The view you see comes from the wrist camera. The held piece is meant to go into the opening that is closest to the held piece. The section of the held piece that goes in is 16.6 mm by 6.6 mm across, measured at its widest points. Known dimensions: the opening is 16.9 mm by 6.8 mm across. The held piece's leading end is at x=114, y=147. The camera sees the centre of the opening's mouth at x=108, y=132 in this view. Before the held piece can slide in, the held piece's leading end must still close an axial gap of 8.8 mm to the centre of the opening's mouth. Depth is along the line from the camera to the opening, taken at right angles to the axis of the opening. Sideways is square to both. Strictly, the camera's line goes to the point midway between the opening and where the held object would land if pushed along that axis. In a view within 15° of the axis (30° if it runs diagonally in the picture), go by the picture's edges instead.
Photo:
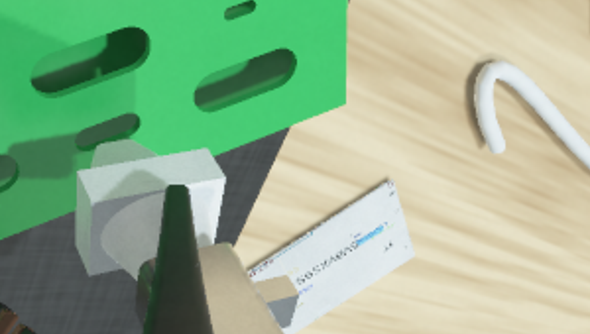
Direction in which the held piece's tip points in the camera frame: [-0.37, -0.67, 0.65]

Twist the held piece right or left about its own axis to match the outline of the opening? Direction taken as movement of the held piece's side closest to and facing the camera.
Left

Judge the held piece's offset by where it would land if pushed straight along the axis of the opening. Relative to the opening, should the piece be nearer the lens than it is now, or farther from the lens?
Farther
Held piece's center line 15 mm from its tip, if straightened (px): x=139, y=185

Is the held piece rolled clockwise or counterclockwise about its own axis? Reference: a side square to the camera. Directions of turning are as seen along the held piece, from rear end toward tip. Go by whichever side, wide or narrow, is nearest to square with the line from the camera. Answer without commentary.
Clockwise

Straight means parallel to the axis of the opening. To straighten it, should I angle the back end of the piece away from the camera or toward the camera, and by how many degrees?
Toward the camera, 3 degrees

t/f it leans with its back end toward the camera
false

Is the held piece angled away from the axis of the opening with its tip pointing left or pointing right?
Right

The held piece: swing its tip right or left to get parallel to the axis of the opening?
Left
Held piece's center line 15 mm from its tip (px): x=136, y=189
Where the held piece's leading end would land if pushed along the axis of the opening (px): x=101, y=127
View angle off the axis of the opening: 39 degrees

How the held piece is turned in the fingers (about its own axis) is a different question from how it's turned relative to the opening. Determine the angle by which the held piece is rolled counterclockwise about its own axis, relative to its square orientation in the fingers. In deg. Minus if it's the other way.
0
